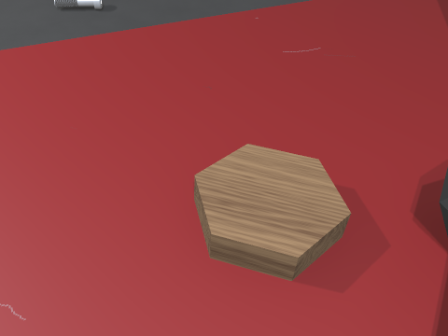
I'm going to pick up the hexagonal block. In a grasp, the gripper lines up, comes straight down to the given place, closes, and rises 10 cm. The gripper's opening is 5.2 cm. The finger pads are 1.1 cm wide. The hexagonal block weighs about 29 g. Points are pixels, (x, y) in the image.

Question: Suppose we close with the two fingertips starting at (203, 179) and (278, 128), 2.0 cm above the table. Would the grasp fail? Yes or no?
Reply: Yes
